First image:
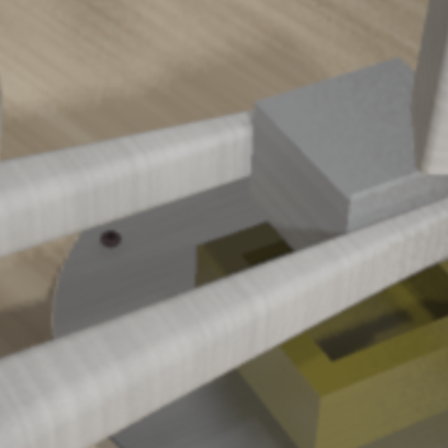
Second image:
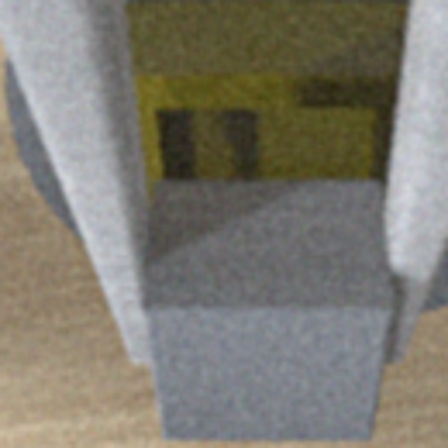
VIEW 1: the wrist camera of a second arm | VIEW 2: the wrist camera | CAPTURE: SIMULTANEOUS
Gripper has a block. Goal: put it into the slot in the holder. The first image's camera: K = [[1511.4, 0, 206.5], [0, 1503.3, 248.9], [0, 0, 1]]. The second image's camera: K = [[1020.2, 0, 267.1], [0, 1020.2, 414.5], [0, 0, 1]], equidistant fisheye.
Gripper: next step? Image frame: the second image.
It's lined up and straight, so slide it straight in.
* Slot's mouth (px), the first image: (357, 279)
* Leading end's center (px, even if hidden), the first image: (363, 225)
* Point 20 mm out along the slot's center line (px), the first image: (367, 202)
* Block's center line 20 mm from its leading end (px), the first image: (373, 143)
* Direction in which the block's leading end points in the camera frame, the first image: [-0.03, 0.75, 0.67]
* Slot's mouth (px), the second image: (267, 187)
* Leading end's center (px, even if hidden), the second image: (267, 251)
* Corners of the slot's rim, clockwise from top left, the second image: (155, 109), (380, 109), (364, 256), (171, 256)
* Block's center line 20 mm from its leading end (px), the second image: (267, 356)
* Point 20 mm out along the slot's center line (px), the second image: (267, 280)
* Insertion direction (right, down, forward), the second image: [0.00, -0.84, 0.54]
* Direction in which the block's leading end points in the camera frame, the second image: [0.00, -0.84, 0.54]
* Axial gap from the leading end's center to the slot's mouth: 14 mm
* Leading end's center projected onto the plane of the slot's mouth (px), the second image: (267, 185)
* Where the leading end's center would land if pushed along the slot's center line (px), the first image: (356, 279)
